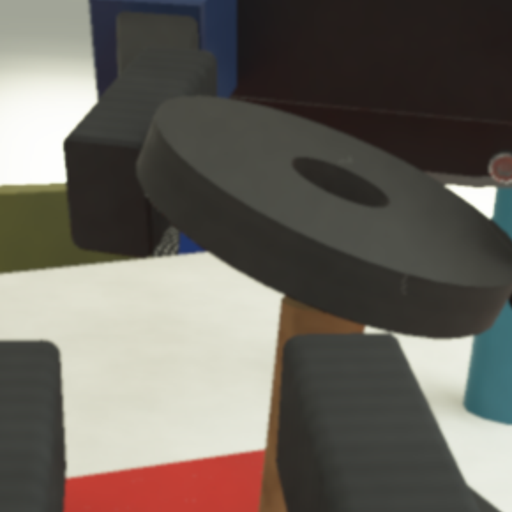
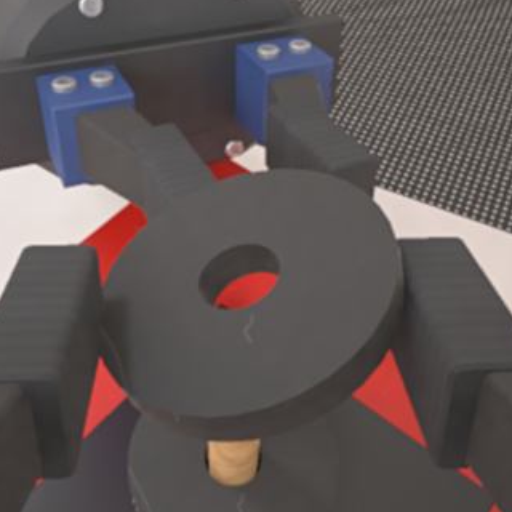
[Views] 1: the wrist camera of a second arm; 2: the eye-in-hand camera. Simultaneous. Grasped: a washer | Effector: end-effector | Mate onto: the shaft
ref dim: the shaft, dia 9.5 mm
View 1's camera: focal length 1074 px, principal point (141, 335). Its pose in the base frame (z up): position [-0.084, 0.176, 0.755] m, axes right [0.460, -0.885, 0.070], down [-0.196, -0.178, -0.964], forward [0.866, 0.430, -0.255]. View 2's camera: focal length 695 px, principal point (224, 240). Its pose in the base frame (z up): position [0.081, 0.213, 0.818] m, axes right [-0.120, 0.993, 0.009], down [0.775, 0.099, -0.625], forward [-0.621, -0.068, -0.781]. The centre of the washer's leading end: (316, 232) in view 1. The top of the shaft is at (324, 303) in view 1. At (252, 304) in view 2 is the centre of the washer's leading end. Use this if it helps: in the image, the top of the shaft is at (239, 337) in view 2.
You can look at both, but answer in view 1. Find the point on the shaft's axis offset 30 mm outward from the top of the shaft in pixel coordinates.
(357, 21)
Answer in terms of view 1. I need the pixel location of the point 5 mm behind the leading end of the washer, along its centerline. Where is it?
(335, 191)
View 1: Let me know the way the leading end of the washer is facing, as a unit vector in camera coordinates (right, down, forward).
[-0.34, 0.83, 0.45]
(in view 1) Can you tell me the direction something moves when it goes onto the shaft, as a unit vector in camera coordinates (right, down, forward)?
[-0.07, 0.96, 0.26]
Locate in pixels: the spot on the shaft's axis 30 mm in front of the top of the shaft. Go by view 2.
(246, 199)
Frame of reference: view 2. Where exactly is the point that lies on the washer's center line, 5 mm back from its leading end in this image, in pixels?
(241, 281)
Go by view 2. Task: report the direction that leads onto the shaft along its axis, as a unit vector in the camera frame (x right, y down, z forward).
[-0.01, 0.62, 0.78]
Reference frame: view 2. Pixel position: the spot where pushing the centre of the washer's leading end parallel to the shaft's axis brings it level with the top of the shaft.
(250, 333)
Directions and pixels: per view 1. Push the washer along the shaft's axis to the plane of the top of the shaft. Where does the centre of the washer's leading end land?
(308, 302)
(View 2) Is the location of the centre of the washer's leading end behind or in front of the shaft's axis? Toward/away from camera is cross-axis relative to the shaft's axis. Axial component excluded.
behind
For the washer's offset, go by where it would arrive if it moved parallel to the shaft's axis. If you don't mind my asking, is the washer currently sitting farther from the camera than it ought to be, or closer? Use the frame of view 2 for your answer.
farther
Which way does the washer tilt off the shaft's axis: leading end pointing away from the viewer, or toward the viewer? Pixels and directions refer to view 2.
toward
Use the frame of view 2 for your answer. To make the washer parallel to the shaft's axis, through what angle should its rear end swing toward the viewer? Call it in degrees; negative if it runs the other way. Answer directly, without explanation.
6
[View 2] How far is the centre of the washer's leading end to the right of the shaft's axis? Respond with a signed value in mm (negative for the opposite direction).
2
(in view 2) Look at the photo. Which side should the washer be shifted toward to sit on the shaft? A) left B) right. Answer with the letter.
A
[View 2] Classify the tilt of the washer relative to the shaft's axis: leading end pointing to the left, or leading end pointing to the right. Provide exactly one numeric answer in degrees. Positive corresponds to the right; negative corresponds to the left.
20
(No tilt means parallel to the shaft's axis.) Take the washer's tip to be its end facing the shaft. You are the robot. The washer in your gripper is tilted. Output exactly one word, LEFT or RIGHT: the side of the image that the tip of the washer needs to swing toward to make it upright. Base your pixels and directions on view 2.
LEFT
